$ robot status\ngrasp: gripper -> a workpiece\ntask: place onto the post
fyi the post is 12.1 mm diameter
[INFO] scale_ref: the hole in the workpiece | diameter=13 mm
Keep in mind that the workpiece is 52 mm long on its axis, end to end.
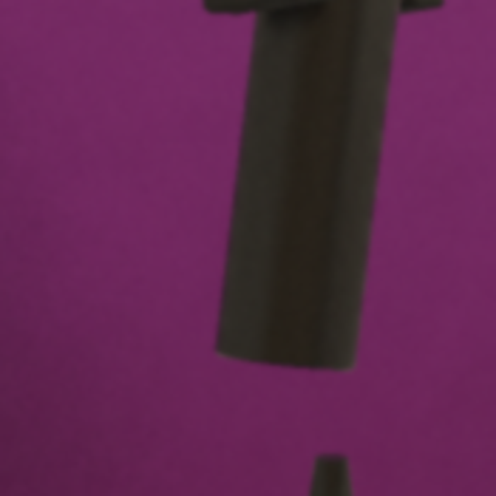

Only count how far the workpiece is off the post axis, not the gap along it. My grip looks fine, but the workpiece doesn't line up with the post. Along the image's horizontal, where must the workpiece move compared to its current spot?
To the right of it.
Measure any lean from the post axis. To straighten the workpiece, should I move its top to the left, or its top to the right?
Top to the left
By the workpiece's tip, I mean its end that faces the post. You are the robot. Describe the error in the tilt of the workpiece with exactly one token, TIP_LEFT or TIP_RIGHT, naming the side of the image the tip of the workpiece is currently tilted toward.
TIP_LEFT
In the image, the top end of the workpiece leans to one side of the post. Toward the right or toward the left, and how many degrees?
Toward the right, 6.1°
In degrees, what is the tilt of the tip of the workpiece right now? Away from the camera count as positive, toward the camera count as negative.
-4.9°
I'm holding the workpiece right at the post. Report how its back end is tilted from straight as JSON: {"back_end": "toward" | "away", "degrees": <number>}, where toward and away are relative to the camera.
{"back_end": "away", "degrees": 4.9}
